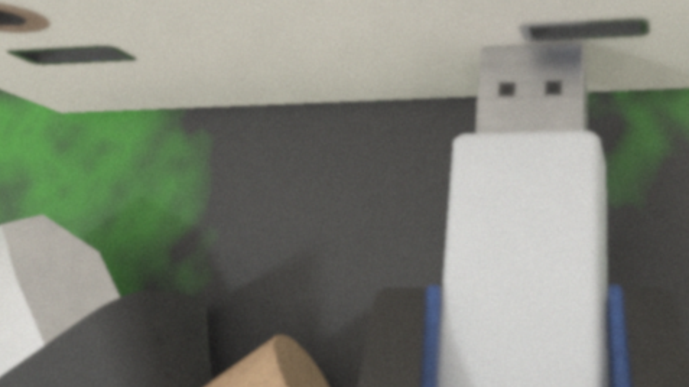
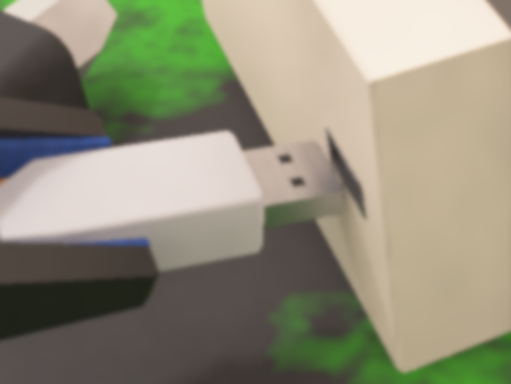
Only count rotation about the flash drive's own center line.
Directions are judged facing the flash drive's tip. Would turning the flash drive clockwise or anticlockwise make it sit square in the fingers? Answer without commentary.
anticlockwise
